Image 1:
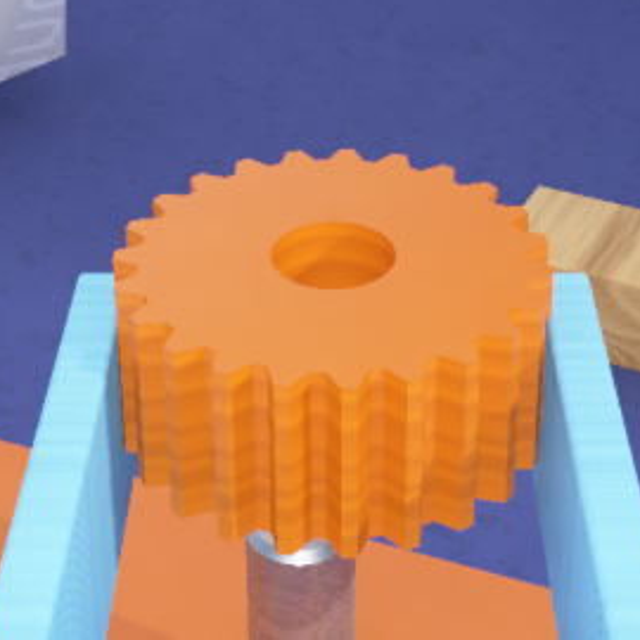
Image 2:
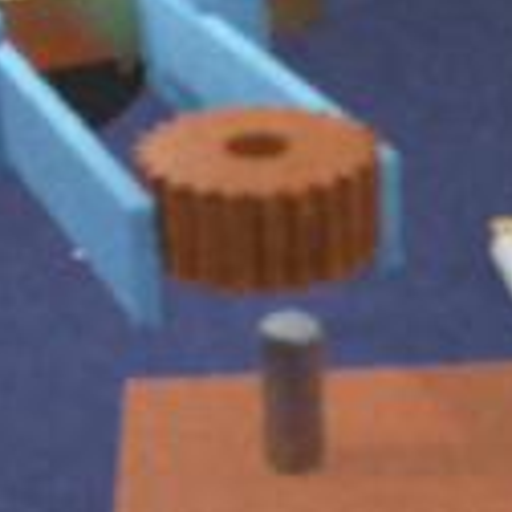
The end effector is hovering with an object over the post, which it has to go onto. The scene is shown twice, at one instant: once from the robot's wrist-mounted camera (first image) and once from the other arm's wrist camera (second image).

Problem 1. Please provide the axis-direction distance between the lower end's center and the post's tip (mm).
14.7 mm
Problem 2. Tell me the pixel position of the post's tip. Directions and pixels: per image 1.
(300, 518)
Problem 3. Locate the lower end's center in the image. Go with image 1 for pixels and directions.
(333, 409)
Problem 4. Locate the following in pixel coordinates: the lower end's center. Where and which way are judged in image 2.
(261, 241)
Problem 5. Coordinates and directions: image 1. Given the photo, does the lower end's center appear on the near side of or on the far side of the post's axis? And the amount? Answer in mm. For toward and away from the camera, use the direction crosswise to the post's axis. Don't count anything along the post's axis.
Near side, 2.6 mm
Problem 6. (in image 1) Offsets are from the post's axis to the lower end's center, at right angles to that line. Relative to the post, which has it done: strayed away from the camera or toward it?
toward
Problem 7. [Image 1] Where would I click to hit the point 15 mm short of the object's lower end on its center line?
(333, 269)
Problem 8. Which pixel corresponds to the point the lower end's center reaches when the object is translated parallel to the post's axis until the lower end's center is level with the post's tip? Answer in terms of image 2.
(265, 322)
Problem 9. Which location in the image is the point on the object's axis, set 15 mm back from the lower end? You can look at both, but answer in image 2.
(258, 155)
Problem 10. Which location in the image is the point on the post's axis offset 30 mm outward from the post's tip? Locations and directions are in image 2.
(284, 155)
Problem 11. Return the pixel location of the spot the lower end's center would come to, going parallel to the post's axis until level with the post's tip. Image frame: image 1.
(334, 536)
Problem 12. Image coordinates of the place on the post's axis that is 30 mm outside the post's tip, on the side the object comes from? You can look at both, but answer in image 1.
(296, 251)
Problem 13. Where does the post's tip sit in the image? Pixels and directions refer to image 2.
(289, 324)
